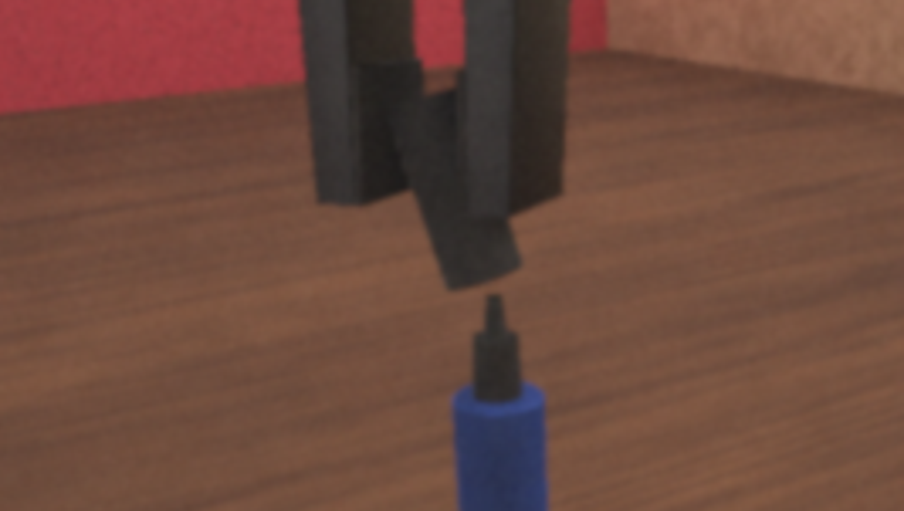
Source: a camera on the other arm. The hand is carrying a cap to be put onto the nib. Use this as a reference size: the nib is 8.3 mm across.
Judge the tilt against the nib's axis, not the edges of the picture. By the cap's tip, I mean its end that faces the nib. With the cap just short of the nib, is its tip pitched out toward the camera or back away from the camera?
Out toward the camera
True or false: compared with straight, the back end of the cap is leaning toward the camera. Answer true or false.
false
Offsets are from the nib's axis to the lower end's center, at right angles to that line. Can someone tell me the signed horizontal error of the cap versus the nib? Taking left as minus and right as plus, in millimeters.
-1.3 mm
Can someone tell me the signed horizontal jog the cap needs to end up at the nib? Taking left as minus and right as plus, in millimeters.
+1.3 mm
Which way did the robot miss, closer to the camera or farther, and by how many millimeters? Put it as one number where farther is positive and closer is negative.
+3.5 mm
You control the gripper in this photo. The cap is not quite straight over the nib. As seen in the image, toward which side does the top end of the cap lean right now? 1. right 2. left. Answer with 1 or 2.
2
